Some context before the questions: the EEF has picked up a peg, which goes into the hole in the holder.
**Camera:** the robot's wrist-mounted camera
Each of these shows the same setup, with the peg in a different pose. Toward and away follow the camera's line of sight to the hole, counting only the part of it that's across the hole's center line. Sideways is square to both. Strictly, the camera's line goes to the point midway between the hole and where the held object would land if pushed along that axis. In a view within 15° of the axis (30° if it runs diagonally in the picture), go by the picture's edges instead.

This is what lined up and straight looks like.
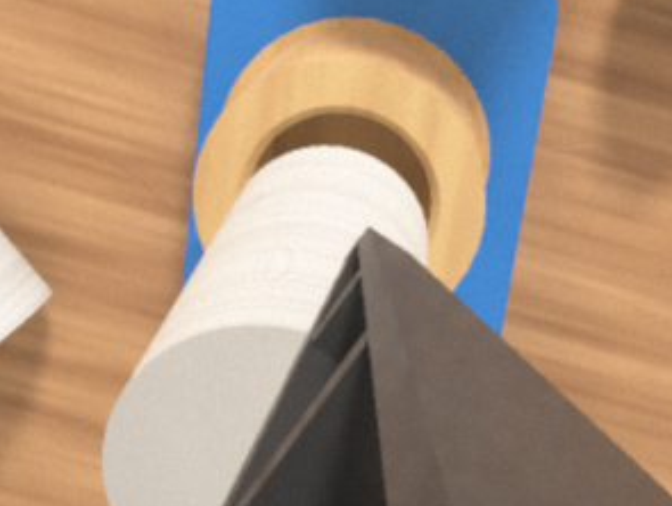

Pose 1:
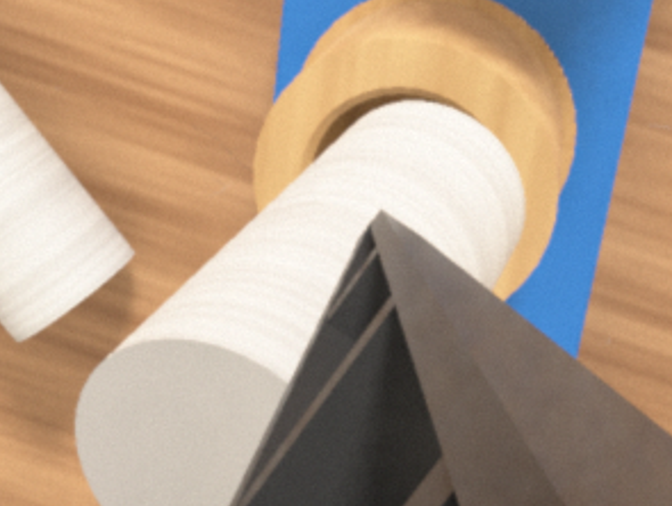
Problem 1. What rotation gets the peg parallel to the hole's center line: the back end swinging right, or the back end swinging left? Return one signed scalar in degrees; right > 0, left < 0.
7.5
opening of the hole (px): [403, 190]
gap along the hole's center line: 11.3 mm
